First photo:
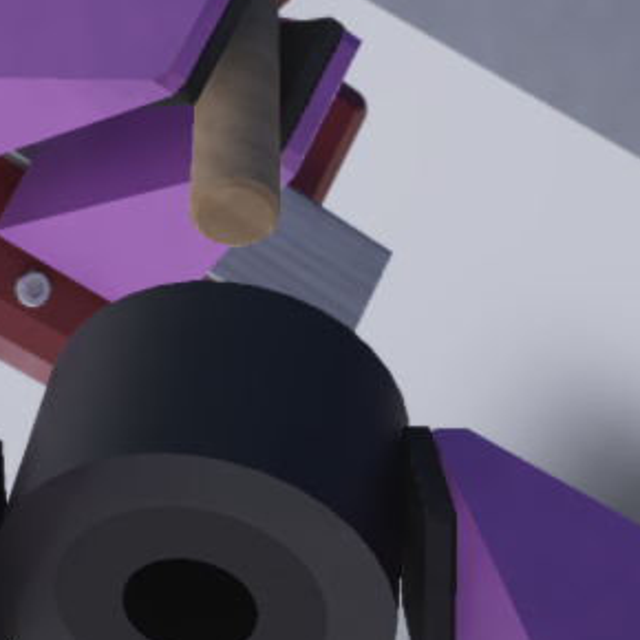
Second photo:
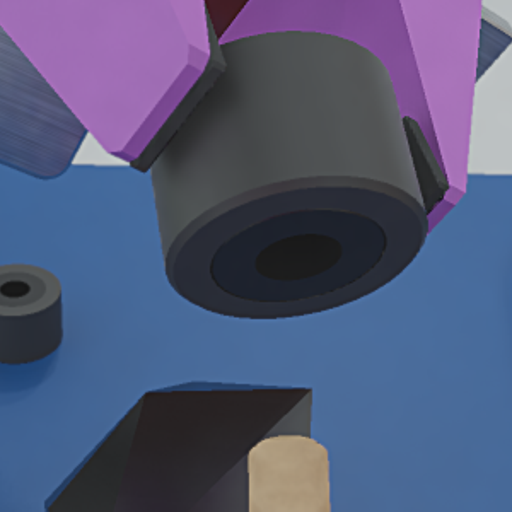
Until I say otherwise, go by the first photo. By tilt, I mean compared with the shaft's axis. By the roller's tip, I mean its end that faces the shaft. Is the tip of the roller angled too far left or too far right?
Too far right
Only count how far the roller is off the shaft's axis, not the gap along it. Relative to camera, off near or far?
Far
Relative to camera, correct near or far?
Near
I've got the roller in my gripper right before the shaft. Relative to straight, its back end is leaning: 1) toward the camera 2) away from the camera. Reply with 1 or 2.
1
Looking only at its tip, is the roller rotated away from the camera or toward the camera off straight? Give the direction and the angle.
Away from the camera, 5°
